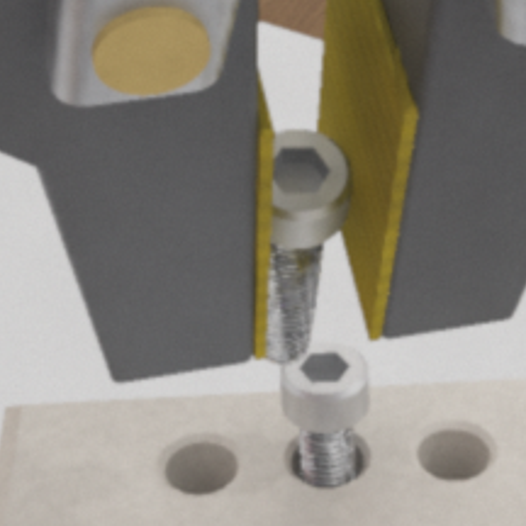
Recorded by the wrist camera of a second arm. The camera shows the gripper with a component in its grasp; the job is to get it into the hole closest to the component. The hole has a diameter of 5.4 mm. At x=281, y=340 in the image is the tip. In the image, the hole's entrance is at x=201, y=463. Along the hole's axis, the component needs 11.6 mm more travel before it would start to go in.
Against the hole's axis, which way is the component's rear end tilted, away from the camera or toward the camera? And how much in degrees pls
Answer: Toward, 23 degrees
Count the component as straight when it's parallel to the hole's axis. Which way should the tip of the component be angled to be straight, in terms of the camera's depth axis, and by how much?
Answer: Toward the camera, 23°
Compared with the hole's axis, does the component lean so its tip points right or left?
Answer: Left
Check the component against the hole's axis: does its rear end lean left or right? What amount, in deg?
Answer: Right, 3 degrees
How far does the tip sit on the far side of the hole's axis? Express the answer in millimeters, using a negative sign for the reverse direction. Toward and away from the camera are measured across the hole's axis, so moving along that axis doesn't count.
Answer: -1
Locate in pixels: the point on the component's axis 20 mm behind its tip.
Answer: x=297, y=177
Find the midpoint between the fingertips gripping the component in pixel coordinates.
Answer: x=292, y=244
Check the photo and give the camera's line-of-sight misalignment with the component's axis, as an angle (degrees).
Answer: 27 degrees
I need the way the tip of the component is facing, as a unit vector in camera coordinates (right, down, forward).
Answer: [-0.06, 0.49, 0.87]
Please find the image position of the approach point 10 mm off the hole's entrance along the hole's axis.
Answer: x=189, y=358
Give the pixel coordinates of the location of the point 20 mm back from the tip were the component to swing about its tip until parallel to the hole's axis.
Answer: x=267, y=82
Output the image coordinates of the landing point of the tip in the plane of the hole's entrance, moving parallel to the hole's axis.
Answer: x=288, y=463
